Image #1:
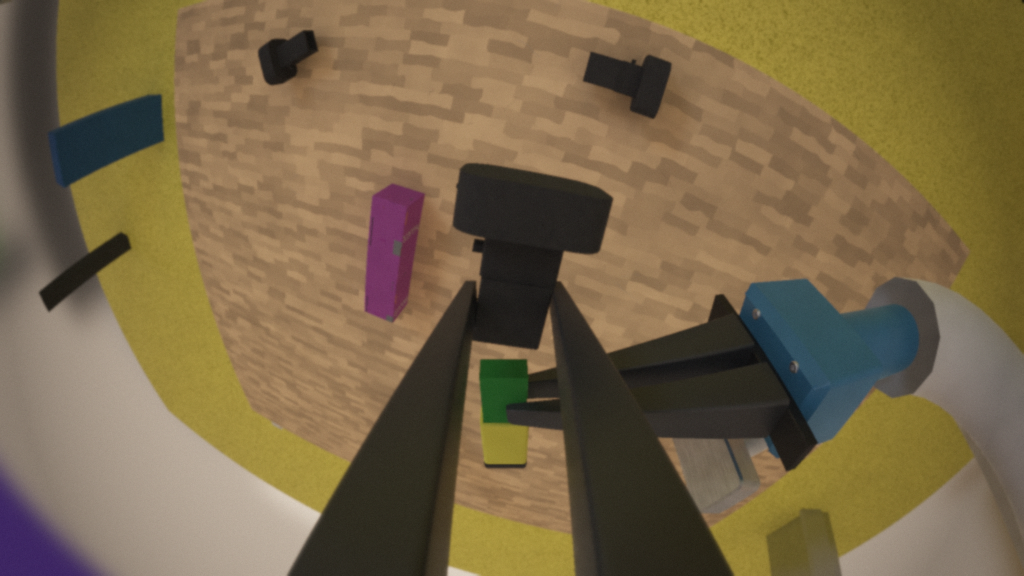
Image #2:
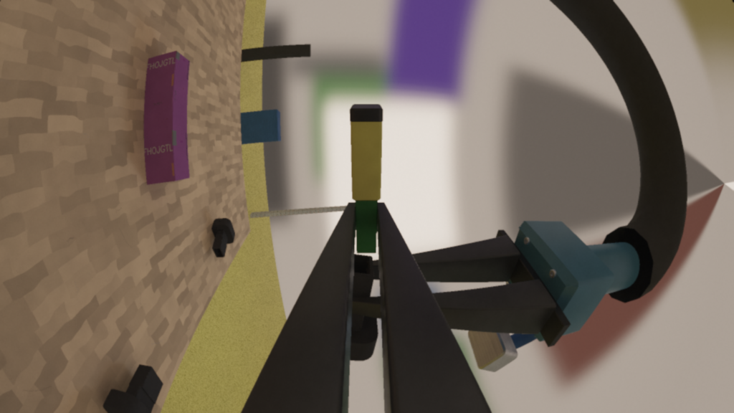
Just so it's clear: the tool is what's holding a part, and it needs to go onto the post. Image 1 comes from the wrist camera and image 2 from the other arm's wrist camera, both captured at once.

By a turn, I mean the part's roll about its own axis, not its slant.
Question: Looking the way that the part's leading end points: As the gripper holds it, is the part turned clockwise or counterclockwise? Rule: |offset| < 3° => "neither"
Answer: neither
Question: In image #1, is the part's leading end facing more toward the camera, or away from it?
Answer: Away
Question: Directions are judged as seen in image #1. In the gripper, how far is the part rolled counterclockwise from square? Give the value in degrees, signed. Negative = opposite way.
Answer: +1
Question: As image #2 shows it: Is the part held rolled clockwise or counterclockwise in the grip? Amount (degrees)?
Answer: Clockwise, 1°
